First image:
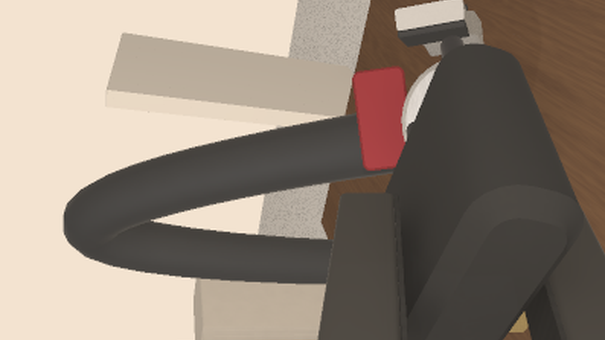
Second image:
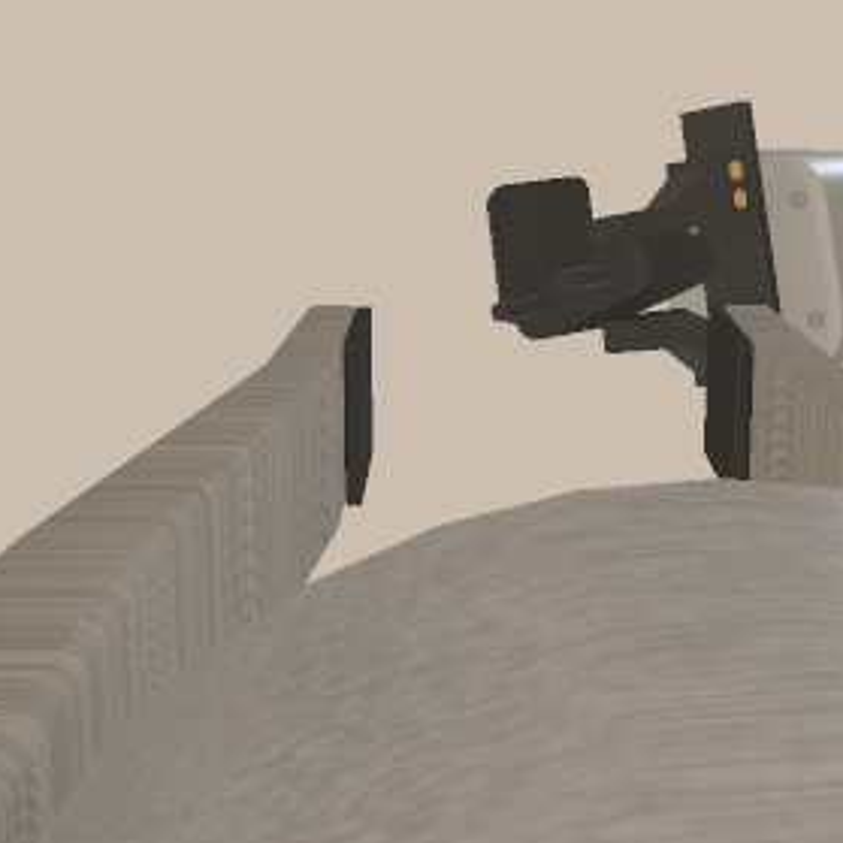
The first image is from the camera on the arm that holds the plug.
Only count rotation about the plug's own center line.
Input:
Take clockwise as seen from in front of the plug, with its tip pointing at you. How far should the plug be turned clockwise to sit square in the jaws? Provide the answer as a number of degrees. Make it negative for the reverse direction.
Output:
16

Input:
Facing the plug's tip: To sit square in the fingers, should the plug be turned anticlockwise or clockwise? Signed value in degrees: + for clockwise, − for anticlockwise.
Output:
16
